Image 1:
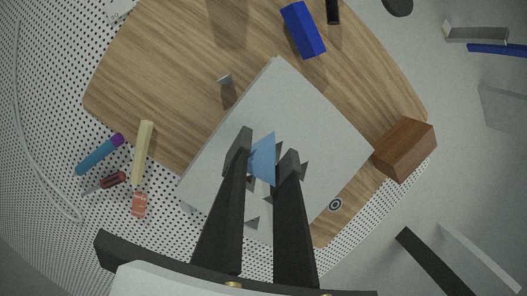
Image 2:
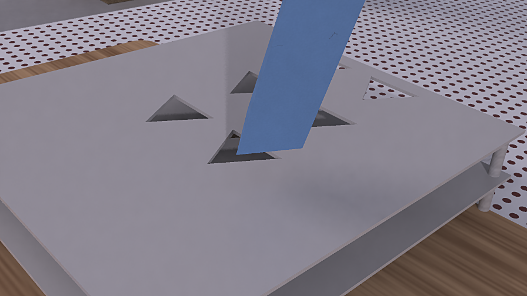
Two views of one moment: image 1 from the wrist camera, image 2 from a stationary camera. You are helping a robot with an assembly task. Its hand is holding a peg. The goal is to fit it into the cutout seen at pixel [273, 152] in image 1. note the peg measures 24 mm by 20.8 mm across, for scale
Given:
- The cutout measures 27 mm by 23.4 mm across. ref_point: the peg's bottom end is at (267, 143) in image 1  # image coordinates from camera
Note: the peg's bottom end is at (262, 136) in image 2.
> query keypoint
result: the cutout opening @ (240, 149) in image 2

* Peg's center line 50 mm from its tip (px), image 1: (265, 152)
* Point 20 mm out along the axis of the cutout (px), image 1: (278, 159)
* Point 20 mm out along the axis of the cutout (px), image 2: (242, 100)
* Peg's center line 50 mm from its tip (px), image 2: (308, 7)
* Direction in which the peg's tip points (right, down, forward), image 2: [-0.26, 0.70, 0.67]
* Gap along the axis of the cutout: 15.0 mm
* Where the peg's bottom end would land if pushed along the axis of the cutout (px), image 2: (260, 174)
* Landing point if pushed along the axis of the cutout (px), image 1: (265, 138)
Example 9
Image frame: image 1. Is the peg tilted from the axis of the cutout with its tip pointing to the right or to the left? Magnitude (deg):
Right, 13 degrees
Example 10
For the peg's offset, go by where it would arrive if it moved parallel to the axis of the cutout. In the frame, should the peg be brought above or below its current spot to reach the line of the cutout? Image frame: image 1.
Below
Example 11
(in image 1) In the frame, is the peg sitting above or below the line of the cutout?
Above
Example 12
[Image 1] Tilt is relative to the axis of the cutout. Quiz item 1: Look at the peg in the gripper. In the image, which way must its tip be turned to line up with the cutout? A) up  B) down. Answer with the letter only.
A
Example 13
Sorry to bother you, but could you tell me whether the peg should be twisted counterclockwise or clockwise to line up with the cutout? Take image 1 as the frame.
Clockwise
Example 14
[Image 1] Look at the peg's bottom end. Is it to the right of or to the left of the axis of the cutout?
Left
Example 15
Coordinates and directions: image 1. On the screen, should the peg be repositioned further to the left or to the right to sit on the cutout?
It should be repositioned further to the right.
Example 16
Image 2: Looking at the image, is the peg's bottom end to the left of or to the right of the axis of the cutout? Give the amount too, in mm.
Right, 7.3 mm
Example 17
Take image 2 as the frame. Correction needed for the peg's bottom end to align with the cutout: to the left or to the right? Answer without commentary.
Left
